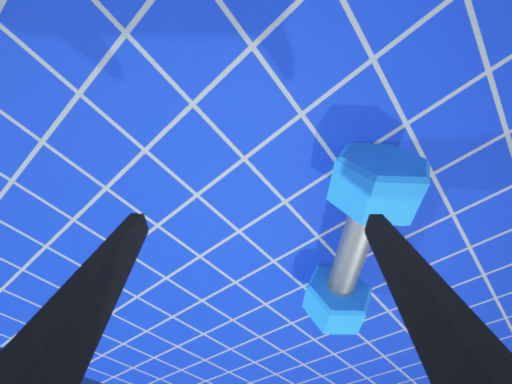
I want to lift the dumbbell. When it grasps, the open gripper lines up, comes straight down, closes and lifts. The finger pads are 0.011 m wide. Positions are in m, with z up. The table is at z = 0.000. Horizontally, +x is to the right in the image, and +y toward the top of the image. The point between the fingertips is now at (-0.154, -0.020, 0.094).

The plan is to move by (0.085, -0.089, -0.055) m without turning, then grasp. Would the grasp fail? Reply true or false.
true

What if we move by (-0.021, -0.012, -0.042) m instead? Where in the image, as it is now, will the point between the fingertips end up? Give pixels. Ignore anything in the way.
(222, 193)

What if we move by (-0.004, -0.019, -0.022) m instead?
(249, 222)

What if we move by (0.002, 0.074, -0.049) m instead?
(260, 29)
